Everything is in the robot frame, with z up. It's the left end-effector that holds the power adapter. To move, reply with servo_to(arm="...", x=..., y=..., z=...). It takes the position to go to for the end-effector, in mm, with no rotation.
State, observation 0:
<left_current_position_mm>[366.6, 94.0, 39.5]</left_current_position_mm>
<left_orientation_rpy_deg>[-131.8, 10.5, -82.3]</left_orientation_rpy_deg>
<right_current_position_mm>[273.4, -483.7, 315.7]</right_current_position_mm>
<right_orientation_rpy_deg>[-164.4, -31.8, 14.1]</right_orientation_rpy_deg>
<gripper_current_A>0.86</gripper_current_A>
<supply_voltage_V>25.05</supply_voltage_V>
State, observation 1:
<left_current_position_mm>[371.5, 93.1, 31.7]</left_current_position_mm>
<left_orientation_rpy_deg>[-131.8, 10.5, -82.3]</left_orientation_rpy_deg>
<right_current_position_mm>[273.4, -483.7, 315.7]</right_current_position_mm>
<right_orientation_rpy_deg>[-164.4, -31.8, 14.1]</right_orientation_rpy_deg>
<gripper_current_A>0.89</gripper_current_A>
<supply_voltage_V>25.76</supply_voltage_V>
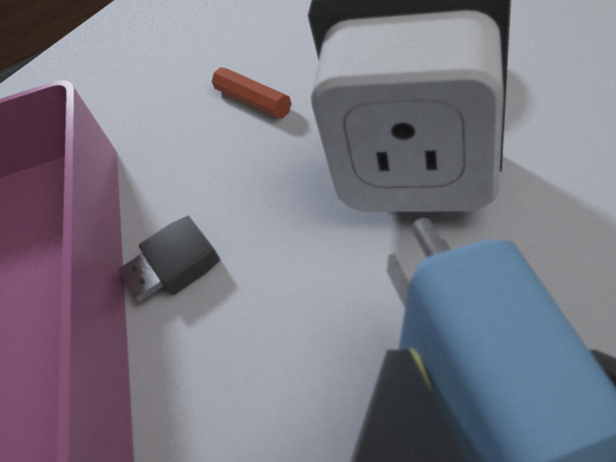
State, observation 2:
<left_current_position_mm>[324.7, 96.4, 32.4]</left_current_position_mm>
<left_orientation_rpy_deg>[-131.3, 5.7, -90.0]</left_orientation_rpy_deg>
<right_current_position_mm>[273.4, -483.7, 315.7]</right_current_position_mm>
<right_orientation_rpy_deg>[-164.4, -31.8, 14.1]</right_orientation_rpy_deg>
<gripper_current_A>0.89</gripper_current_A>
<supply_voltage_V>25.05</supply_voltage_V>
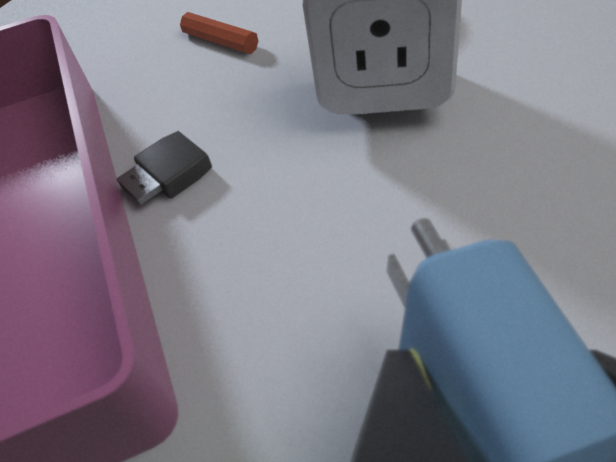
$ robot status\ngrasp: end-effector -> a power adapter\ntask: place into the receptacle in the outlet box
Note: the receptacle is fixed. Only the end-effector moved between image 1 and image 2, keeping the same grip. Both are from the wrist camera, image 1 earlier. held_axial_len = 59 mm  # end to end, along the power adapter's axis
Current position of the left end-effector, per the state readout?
[324.7, 96.4, 32.4]

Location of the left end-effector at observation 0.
[366.6, 94.0, 39.5]

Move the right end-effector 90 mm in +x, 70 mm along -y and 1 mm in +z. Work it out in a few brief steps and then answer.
Now at [273.4, -483.7, 315.7]
Move by [90.0, -70.0, 1.0]
x: 273.4 + 90.0 = 363.4
y: -483.7 - 70.0 = -553.7
z: 315.7 + 1.0 = 316.7
So: servo_to(arm="right", x=363.4, y=-553.7, z=316.7)
